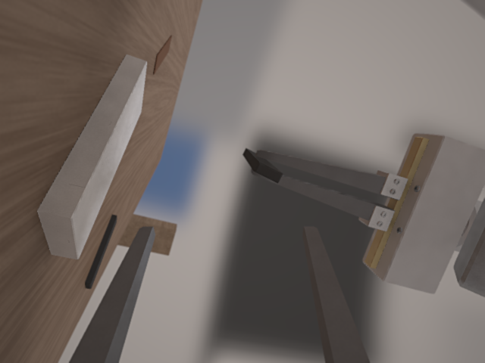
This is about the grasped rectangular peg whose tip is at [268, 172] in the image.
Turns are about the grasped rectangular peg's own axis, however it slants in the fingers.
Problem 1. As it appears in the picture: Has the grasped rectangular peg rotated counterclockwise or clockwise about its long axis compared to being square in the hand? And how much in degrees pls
clockwise, 9.7°

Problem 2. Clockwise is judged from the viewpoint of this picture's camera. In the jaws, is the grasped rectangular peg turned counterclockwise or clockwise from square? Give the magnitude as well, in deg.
clockwise, 9.7°
